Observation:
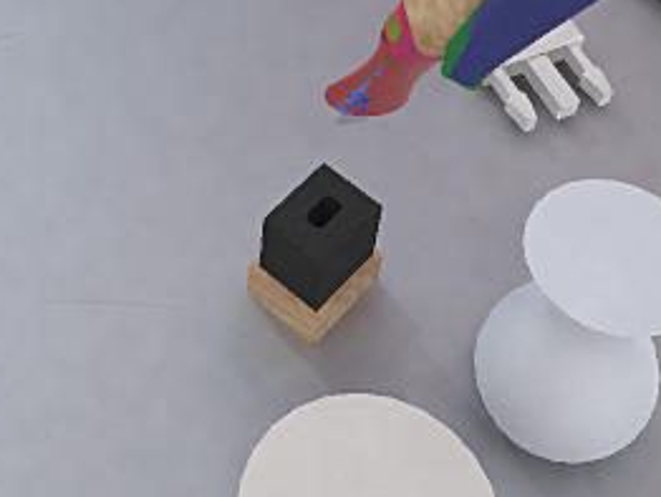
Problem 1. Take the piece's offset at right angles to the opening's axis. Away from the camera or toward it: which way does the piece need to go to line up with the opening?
toward
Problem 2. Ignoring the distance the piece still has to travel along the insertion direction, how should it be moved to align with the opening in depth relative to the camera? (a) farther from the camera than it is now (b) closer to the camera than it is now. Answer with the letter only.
b
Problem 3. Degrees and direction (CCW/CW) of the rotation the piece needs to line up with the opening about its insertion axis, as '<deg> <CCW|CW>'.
33.4 CCW
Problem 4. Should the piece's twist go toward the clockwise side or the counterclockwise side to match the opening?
counterclockwise
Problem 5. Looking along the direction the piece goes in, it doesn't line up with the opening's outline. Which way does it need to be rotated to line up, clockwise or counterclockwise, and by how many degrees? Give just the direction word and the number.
counterclockwise 33.4
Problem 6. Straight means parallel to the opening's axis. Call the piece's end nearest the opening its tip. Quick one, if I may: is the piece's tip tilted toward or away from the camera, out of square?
Away
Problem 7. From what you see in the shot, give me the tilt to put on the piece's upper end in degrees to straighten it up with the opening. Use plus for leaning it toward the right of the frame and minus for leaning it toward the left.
-17.6°
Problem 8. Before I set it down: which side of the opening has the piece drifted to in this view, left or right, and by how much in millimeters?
Right, 1 millimeter
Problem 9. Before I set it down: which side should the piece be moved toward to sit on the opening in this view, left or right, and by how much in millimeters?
Left, 1 millimeter
